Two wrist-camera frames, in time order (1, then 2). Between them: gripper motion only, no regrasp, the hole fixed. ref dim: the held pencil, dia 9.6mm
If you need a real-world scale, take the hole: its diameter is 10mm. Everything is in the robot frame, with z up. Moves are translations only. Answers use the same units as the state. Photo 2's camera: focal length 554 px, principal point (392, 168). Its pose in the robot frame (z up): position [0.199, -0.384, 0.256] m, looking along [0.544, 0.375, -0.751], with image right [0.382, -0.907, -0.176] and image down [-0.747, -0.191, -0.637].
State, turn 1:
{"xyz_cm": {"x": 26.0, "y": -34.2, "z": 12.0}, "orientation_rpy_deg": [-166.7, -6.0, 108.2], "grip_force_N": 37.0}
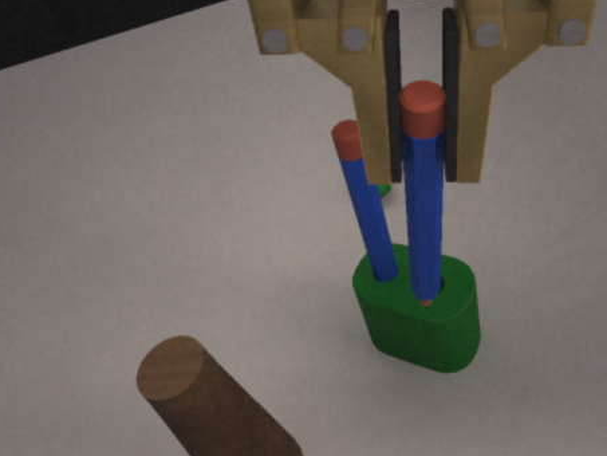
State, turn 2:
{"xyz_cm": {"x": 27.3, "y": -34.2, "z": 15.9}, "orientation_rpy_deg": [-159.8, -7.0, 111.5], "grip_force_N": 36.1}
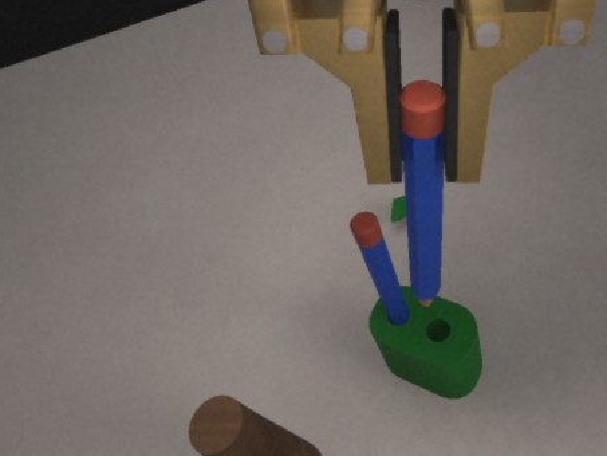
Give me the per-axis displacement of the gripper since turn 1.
{"x": 1.3, "y": 0.0, "z": 3.9}
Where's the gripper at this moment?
{"x": 27.3, "y": -34.2, "z": 15.9}
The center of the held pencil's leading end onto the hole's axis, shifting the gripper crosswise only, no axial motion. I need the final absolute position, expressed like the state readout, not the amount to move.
{"x": 28.3, "y": -33.7, "z": 15.9}
